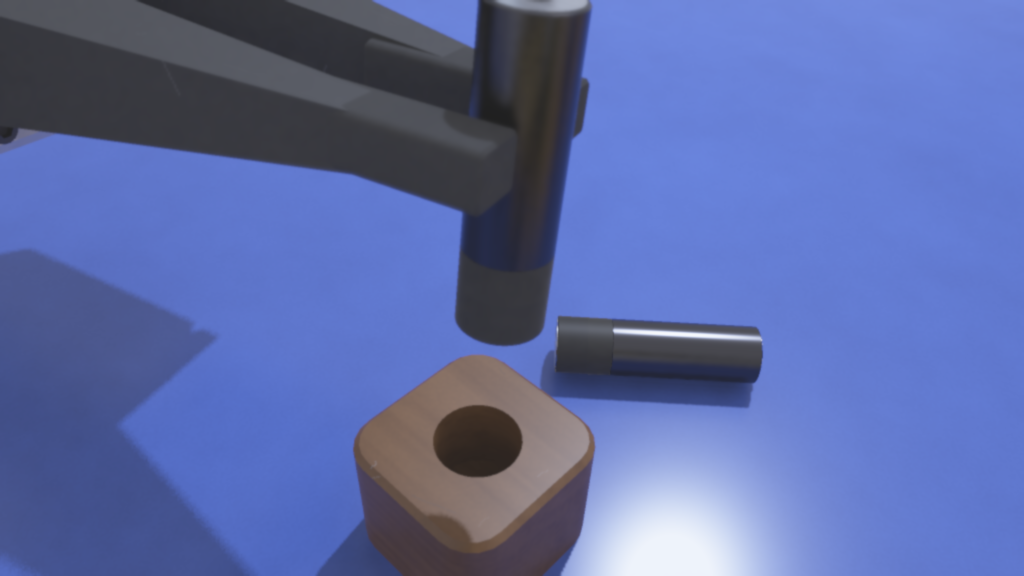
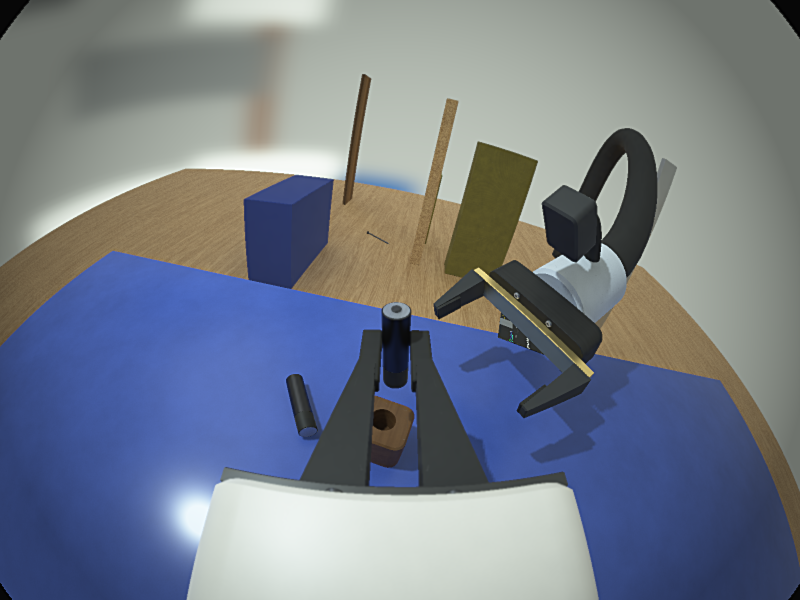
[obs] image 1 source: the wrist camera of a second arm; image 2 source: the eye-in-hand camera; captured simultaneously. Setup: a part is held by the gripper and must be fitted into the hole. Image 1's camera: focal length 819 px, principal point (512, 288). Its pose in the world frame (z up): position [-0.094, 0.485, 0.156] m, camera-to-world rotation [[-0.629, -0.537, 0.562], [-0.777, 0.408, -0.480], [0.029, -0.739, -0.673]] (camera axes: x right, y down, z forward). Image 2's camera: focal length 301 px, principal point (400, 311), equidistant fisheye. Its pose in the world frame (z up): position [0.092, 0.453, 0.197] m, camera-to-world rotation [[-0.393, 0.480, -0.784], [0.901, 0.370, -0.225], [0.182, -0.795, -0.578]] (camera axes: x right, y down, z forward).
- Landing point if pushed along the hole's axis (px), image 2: (386, 413)
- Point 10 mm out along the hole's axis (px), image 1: (477, 406)

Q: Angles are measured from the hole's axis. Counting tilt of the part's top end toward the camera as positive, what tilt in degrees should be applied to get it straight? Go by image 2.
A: -2.0°

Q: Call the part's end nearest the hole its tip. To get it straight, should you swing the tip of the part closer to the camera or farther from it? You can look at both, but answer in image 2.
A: closer

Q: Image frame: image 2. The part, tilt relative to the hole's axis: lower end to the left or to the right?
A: Right

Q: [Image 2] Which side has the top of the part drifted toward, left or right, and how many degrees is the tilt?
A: Left, 9.1°

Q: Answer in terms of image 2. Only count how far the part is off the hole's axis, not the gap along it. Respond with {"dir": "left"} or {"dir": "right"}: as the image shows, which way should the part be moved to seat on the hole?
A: {"dir": "left"}

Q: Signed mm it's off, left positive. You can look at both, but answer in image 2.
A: -0.9 mm
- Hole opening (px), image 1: (477, 439)

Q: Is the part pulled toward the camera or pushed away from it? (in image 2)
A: pushed

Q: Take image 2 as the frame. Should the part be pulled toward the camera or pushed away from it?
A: pulled
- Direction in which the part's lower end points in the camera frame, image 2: [-0.02, 0.81, 0.59]
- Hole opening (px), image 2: (383, 419)
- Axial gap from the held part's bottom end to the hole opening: 36.0 mm
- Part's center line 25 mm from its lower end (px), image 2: (395, 348)
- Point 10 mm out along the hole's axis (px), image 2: (385, 411)
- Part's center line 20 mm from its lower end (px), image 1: (512, 208)
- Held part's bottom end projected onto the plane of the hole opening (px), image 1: (496, 456)
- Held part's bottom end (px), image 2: (395, 379)
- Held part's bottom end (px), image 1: (499, 320)
